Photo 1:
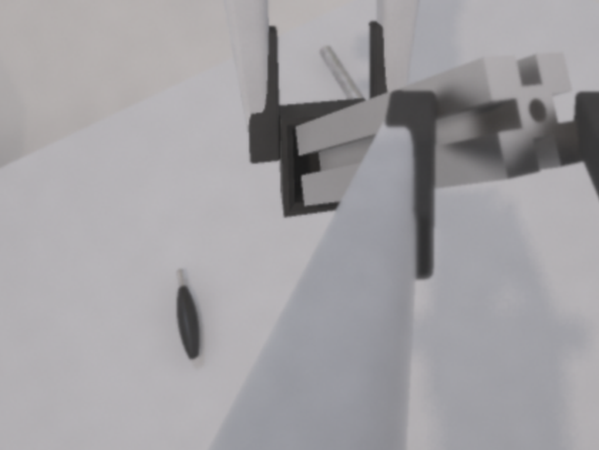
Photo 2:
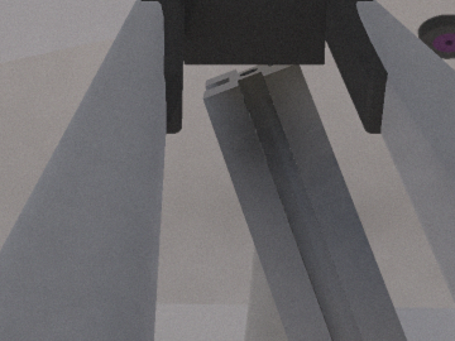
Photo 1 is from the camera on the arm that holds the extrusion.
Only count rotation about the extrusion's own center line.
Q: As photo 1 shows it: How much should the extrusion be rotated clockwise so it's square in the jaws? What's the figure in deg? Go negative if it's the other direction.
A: 13
